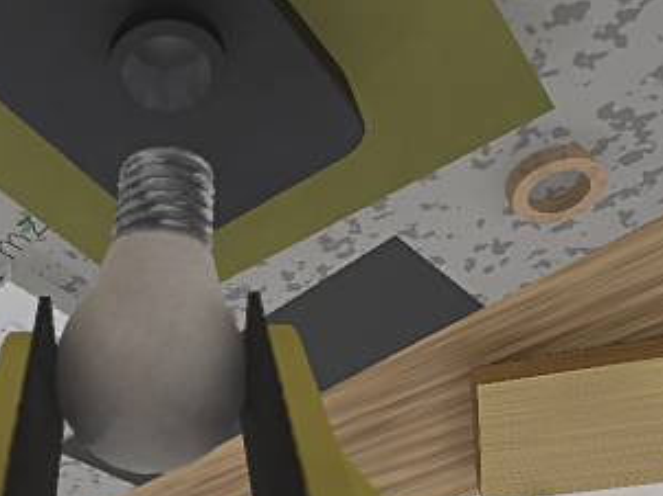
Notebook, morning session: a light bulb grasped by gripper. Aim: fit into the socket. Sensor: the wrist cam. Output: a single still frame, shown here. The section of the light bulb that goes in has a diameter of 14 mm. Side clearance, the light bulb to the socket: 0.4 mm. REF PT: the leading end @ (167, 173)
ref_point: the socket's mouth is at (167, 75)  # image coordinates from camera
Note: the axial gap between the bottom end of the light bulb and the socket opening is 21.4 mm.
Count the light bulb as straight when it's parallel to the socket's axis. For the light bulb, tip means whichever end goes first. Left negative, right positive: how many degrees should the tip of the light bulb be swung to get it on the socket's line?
-3.8°
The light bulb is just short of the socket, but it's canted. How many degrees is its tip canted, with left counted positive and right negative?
-3.8°
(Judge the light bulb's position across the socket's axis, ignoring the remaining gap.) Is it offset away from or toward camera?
Away
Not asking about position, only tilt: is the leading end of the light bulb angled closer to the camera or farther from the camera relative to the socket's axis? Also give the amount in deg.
Closer, 14.3°
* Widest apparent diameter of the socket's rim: 88 px
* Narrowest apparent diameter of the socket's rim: 75 px
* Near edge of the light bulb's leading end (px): (166, 144)
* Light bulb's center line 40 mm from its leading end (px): (142, 467)
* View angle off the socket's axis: 31.5°
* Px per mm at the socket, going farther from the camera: 5.1
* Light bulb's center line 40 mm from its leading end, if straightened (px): (167, 432)
